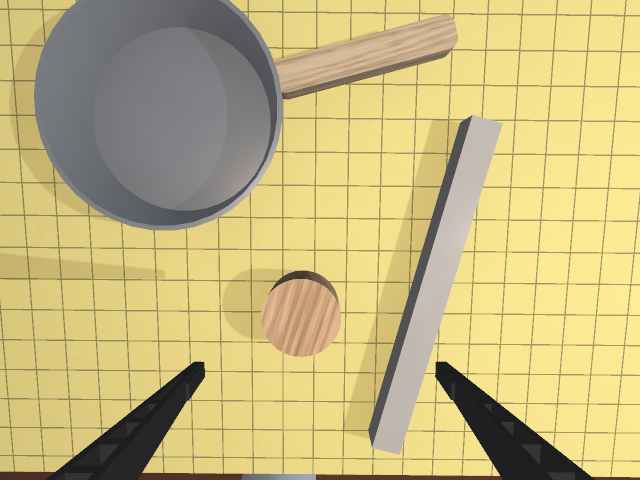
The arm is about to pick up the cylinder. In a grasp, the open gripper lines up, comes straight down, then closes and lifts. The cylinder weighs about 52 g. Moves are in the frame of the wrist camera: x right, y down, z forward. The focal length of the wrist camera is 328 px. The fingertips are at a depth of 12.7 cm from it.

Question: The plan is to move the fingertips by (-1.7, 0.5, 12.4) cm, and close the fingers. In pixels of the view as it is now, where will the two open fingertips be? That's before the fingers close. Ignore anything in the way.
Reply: (239, 312) and (356, 312)

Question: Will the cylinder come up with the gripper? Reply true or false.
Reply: true
